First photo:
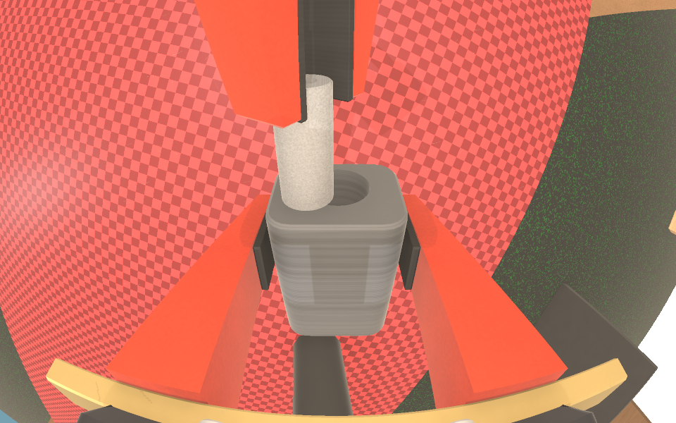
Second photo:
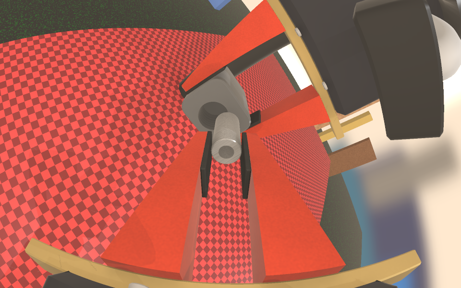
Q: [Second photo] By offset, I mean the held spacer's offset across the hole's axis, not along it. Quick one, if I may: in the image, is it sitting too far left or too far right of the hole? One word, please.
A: right

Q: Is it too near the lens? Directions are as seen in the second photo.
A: No

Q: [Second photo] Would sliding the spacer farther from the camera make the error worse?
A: Yes

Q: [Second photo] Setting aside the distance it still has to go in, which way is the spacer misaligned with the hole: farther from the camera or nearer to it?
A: Farther
